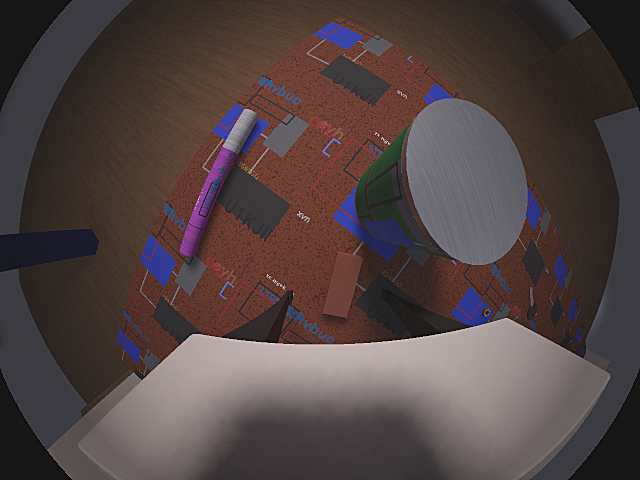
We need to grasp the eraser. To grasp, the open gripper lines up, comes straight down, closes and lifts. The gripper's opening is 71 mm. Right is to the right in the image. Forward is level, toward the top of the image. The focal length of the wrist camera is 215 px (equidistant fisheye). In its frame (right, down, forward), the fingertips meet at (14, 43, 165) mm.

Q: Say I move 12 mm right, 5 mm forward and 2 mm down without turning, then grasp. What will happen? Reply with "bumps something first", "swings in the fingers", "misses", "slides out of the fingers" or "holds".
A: misses

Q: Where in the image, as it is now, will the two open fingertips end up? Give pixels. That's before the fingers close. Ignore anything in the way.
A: (308, 287) and (394, 286)

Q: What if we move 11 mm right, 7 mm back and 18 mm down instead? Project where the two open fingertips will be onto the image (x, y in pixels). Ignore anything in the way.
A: (308, 295) and (387, 293)

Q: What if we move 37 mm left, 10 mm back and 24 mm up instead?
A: (240, 314) and (339, 317)

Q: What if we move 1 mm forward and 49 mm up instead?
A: (283, 319) and (404, 315)

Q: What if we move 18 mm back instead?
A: (293, 315) and (379, 313)
